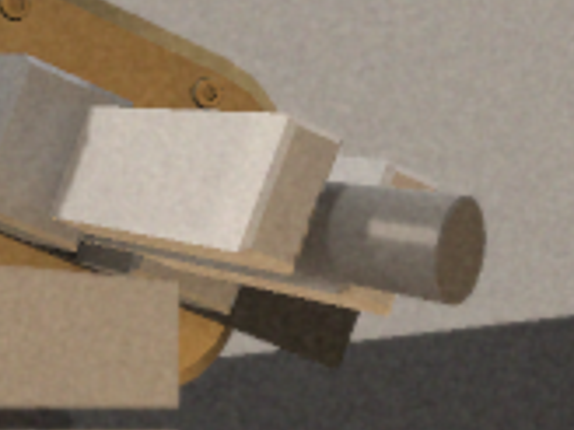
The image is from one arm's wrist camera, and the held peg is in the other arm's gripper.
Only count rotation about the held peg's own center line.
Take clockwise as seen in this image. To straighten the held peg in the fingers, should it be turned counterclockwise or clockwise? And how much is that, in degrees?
16 deg clockwise
